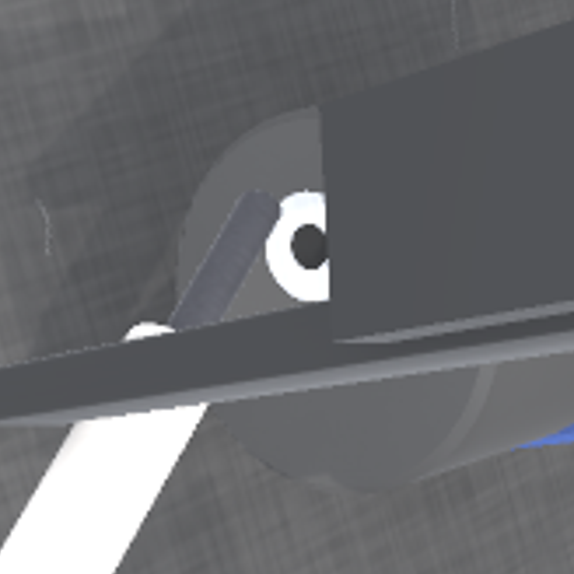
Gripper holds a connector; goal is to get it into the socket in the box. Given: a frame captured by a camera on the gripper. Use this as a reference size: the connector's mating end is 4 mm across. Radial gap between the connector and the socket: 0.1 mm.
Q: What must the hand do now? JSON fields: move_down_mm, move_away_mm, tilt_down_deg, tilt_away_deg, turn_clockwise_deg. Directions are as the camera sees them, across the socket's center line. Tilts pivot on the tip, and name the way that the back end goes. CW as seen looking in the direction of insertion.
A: {"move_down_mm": 5.0, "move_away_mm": -0.2, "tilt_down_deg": -41, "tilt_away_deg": -5, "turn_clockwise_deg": 0}

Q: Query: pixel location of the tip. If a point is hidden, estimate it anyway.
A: (264, 200)

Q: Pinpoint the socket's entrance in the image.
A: (309, 246)

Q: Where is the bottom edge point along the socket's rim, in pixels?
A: (314, 269)

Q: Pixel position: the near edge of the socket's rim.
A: (328, 243)

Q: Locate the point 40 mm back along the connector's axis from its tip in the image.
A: (56, 562)

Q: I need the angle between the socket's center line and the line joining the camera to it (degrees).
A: 39°

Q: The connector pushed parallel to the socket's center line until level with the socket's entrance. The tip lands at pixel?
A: (298, 193)
